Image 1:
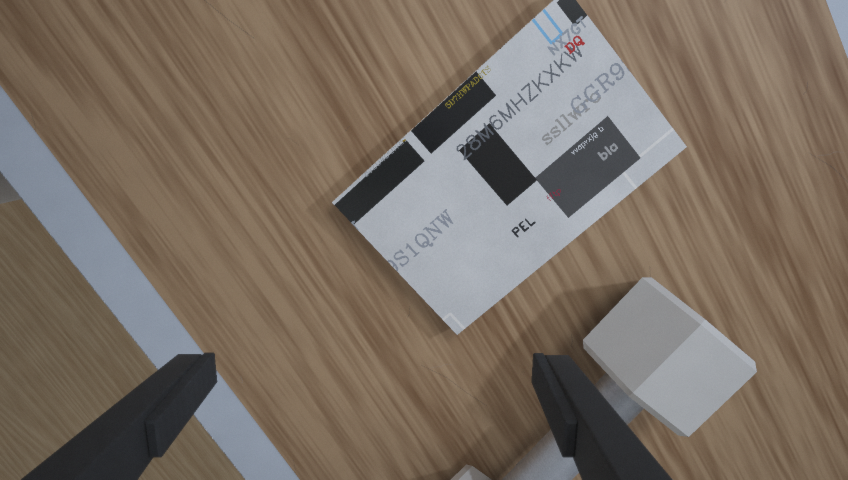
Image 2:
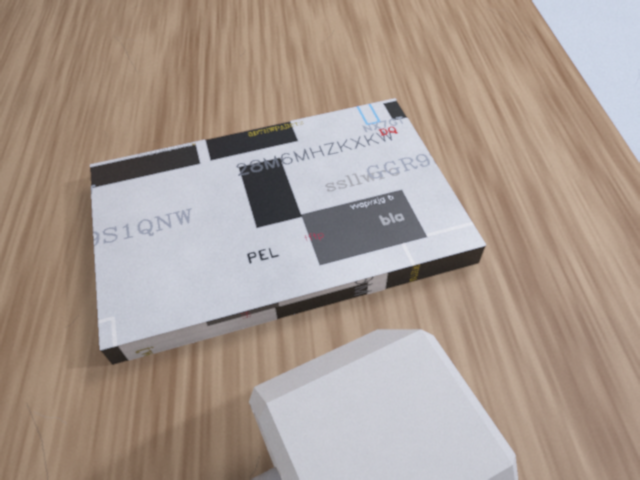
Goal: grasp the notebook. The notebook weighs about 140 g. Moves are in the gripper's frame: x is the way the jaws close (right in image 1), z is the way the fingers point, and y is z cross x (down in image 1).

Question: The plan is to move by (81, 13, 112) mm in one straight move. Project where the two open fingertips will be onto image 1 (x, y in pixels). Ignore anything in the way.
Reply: (494, 275) and (658, 275)

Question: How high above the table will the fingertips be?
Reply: 46 mm

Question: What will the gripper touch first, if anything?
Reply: Nothing
